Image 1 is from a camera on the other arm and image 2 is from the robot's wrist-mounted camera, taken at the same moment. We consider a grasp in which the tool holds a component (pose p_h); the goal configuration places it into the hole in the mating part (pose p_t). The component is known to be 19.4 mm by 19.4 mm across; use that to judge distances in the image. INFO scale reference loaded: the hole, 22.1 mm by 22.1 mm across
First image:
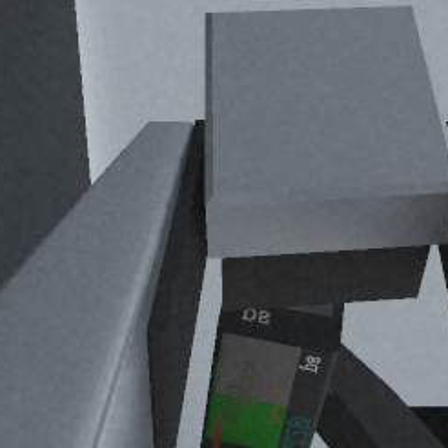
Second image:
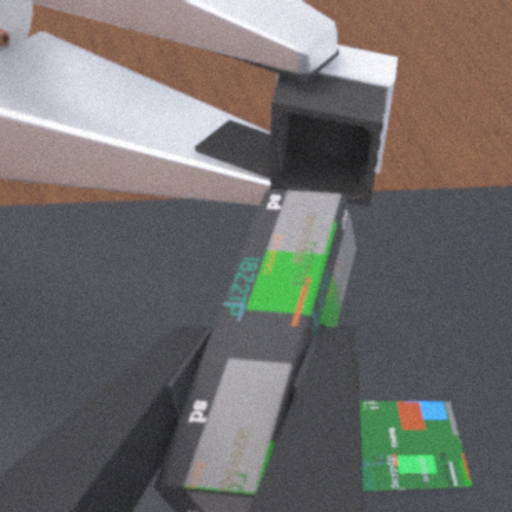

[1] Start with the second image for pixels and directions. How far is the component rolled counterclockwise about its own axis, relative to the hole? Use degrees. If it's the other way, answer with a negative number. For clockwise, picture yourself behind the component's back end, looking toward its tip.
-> 13

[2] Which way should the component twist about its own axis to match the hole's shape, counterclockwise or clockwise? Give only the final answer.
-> Clockwise

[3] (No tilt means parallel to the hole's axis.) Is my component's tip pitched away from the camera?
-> No.

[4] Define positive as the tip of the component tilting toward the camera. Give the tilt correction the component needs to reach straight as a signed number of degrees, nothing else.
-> -6

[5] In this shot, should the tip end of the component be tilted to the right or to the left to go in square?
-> It should be tilted to the left.

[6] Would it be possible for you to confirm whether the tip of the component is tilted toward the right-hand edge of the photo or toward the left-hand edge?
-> It is tilted toward the right-hand edge.

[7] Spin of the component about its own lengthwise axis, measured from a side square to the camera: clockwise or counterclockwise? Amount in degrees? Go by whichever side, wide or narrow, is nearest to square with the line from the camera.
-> 22 degrees counterclockwise

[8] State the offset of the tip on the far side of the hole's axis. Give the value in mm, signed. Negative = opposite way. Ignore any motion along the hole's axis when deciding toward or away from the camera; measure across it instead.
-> 3.2
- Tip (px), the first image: (286, 285)
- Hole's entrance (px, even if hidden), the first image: (312, 215)
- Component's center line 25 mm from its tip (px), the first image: (269, 365)
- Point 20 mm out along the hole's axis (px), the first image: (306, 281)
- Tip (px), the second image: (311, 221)
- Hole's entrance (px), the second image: (323, 158)
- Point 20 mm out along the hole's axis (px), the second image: (313, 209)
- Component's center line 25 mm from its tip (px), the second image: (286, 303)
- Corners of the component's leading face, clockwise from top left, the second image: (262, 188), (346, 194), (357, 252), (281, 246)
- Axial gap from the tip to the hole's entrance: 20.9 mm
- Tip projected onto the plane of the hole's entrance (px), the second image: (322, 168)
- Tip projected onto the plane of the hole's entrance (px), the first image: (290, 217)
